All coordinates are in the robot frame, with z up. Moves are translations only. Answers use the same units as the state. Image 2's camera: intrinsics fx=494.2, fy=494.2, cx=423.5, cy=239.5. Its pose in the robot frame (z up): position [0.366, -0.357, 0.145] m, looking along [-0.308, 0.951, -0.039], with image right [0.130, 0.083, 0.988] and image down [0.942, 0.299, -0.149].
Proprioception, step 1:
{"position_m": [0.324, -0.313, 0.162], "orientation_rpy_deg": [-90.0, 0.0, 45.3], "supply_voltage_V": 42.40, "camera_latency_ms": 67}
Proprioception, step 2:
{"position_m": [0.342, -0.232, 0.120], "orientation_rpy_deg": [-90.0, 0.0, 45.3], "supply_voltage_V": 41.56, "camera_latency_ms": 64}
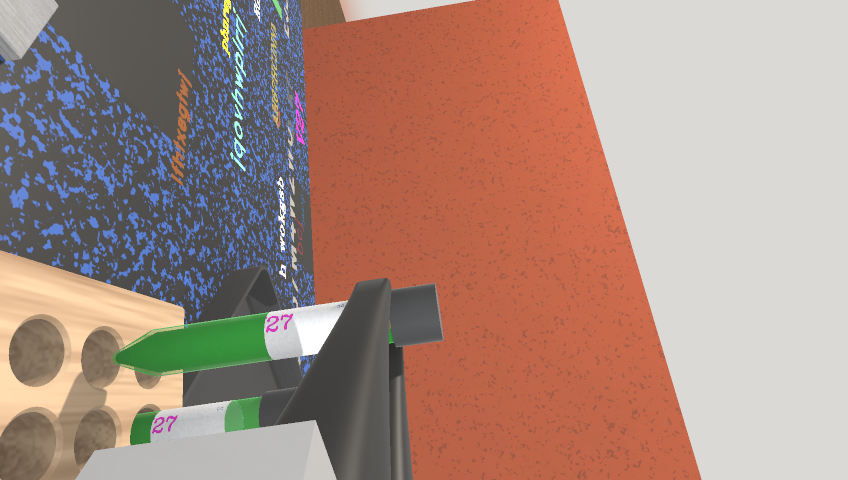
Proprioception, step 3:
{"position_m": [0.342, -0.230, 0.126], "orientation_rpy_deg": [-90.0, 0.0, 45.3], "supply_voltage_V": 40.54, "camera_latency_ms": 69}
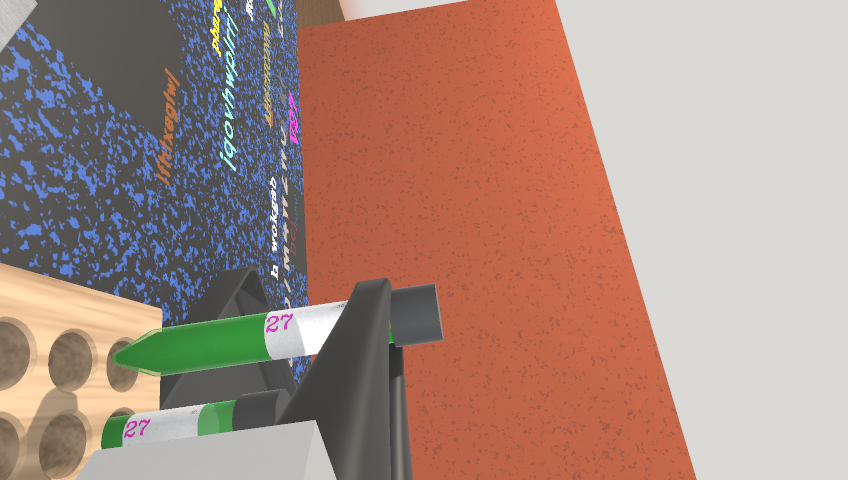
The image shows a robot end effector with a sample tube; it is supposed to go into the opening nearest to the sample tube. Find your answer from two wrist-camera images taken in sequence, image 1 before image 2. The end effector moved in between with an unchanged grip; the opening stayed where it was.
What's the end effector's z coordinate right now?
0.126 m

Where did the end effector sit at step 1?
[0.324, -0.313, 0.162]
